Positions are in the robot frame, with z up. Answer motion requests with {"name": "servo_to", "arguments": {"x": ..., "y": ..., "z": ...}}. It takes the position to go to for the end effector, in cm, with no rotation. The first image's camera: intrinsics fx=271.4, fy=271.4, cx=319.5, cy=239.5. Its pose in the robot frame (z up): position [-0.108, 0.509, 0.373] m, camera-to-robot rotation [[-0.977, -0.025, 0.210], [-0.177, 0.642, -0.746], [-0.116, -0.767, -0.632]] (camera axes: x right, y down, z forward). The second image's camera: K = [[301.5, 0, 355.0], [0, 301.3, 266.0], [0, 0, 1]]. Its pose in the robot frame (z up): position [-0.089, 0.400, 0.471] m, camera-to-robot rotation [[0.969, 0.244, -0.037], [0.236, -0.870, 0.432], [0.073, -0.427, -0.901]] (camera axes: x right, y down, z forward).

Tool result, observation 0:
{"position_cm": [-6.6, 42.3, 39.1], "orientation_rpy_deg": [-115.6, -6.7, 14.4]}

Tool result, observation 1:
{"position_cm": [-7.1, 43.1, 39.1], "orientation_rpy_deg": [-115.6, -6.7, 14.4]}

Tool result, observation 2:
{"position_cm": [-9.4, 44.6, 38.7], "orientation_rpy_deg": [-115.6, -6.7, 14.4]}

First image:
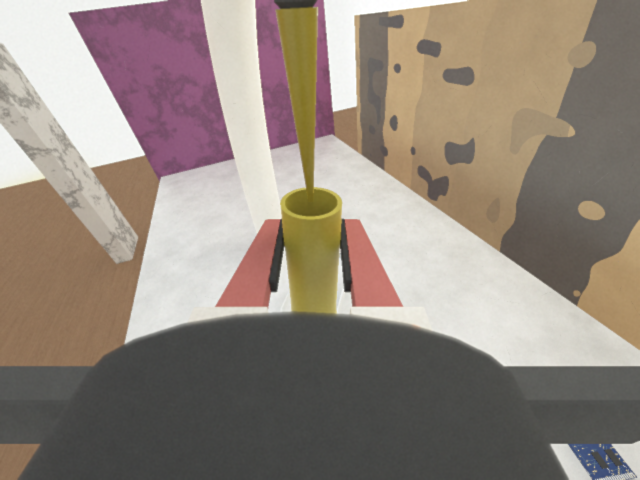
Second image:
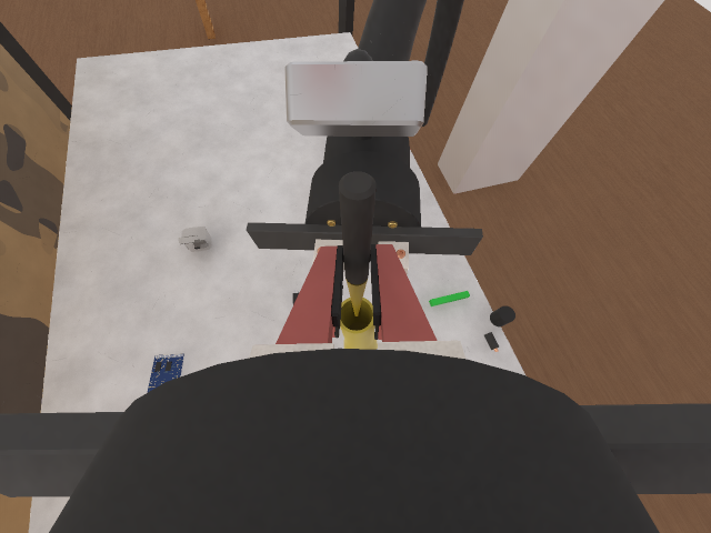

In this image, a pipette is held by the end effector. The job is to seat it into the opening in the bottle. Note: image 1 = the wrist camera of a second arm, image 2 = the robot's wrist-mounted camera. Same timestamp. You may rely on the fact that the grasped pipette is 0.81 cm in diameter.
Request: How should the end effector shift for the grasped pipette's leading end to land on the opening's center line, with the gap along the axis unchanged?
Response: {"name": "servo_to", "arguments": {"x": -9.4, "y": 44.6, "z": 38.7}}
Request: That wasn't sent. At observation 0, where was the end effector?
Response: [-6.6, 42.3, 39.1]
